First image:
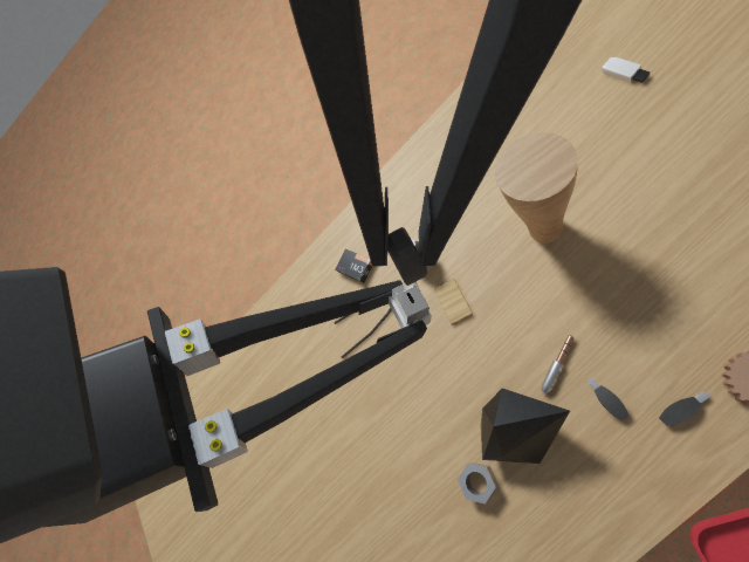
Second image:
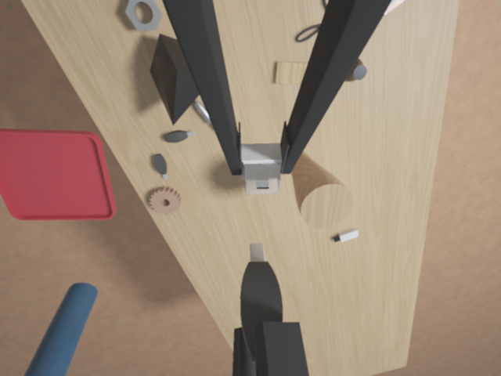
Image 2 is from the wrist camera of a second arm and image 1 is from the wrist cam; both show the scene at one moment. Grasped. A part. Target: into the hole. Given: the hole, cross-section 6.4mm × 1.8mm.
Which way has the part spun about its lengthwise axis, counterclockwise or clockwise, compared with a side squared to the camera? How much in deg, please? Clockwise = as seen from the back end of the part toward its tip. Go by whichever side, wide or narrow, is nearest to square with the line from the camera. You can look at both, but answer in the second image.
Can't tell exactly from this view: probably between 8.0 degrees clockwise and 26.0 degrees counterclockwise. A closer look or another angle would help.
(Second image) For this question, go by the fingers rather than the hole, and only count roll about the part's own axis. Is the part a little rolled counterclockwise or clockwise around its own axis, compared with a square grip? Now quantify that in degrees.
Counterclockwise, 24.4 degrees
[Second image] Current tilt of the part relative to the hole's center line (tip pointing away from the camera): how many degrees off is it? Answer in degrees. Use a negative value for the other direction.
+10.1
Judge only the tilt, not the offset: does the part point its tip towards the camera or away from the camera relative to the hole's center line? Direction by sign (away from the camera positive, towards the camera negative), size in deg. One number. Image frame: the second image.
+10.1
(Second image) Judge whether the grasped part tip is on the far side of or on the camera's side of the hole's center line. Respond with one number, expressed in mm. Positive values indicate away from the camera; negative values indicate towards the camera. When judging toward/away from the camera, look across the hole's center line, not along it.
-2.1
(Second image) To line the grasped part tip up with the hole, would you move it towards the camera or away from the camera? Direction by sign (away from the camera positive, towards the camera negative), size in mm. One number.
+2.1
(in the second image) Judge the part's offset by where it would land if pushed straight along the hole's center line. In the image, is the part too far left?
Yes
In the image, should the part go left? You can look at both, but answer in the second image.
No
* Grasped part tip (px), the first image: (414, 282)
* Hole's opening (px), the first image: (410, 297)
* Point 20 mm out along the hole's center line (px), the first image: (412, 281)
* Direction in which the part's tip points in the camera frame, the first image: [0.21, 0.34, 0.92]
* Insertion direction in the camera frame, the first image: [0.05, 0.42, 0.91]
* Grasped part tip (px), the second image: (256, 243)
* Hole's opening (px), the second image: (262, 188)
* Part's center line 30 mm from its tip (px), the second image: (261, 317)
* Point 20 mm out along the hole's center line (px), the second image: (265, 224)
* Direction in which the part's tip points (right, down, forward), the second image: [-0.04, -0.71, 0.70]
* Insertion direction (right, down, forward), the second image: [-0.04, -0.82, 0.57]
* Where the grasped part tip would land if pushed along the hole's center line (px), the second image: (253, 186)
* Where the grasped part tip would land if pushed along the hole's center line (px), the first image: (411, 306)
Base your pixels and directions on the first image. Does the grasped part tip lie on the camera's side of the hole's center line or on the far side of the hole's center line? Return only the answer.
Camera's side
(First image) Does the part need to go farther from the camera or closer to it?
Farther from the camera, by 4.8 mm.
